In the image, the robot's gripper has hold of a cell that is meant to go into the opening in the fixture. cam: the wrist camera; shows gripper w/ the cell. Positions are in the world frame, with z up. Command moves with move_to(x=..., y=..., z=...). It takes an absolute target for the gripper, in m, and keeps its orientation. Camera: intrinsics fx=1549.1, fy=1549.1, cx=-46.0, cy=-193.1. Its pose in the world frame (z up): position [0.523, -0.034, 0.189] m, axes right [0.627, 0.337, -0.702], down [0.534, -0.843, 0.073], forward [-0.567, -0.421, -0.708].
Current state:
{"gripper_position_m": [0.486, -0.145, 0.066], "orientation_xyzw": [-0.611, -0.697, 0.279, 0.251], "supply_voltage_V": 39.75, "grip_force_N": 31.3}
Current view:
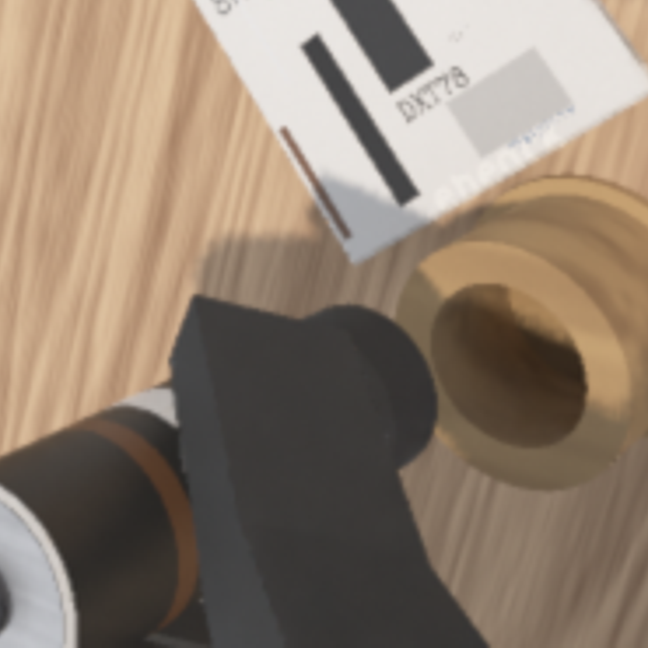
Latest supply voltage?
39.75 V

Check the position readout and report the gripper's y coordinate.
-0.145 m

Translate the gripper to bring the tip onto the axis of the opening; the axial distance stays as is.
move_to(x=0.495, y=-0.139, z=0.066)
